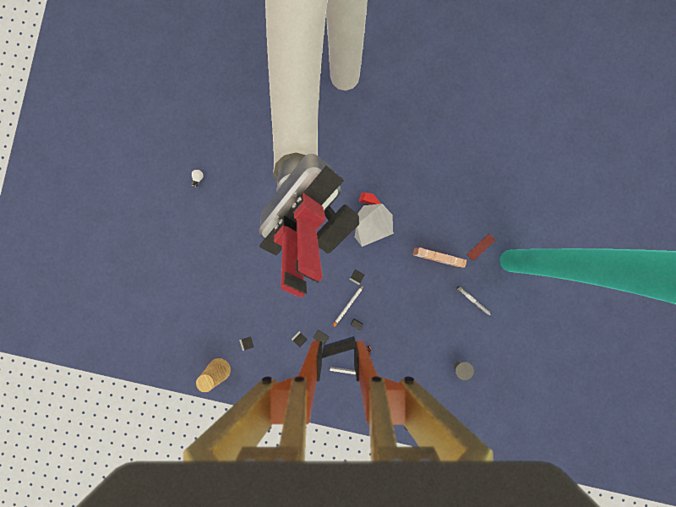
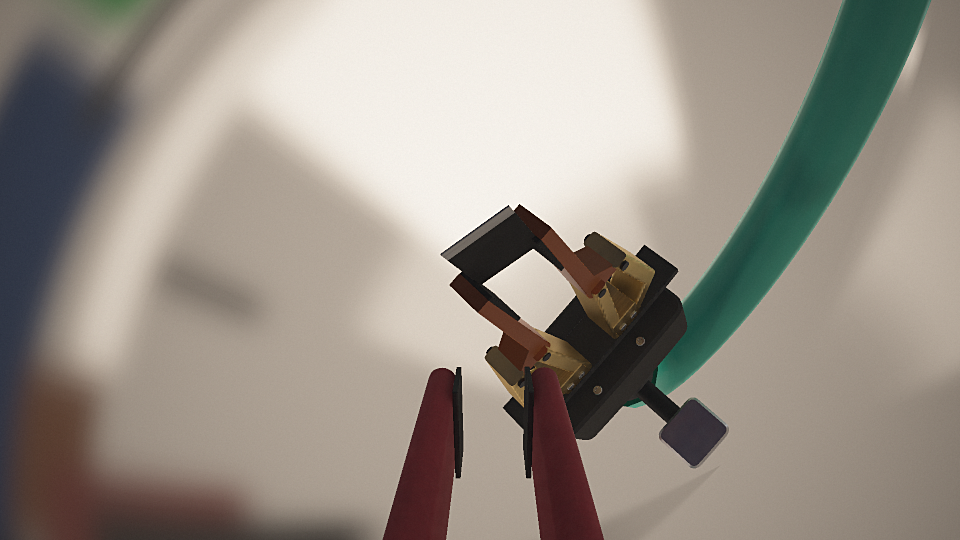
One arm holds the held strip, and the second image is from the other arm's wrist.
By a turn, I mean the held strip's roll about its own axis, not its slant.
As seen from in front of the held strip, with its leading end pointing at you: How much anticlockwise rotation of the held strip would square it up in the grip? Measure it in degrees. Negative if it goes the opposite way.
+17
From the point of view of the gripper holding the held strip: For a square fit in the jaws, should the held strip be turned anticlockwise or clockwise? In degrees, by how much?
Clockwise, 17°
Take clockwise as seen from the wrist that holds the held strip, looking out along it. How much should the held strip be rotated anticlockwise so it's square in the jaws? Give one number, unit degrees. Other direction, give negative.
-17
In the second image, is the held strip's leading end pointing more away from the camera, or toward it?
Toward
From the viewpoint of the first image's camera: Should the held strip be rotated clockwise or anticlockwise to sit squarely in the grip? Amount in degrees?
Clockwise, 17°
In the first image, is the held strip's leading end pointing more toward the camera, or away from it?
Away
